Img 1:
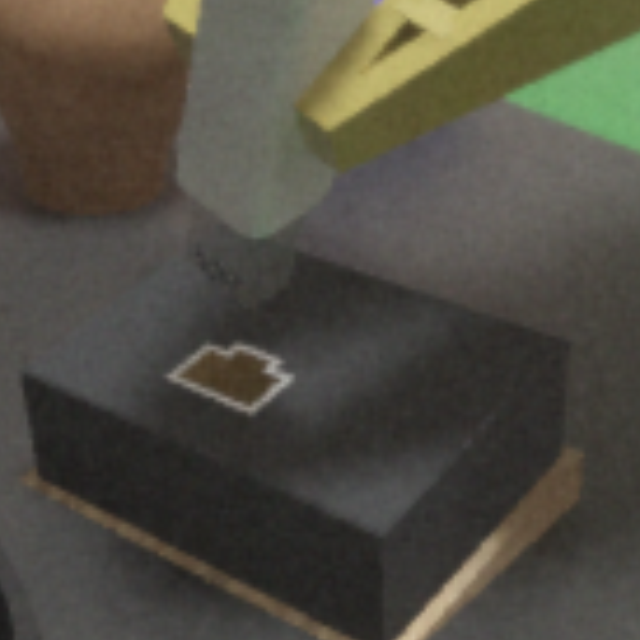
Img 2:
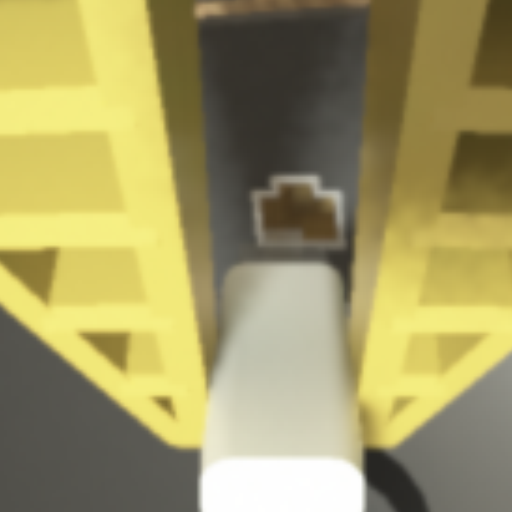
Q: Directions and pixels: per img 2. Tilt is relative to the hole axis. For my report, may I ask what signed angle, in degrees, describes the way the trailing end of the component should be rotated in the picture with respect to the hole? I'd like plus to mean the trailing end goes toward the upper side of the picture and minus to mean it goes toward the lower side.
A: +3°
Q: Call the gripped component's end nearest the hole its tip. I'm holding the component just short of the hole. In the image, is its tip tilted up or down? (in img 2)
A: Up
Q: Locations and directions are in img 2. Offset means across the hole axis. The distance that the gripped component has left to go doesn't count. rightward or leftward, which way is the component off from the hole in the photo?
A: rightward
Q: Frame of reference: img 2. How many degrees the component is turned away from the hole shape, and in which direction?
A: 6° clockwise
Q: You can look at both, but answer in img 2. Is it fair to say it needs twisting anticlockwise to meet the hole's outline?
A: Yes
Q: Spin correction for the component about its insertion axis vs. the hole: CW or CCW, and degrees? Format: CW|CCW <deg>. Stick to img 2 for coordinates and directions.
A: CCW 6
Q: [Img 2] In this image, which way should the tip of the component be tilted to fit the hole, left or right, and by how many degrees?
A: Right, 18 degrees
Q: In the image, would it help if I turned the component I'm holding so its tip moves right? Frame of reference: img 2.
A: Yes
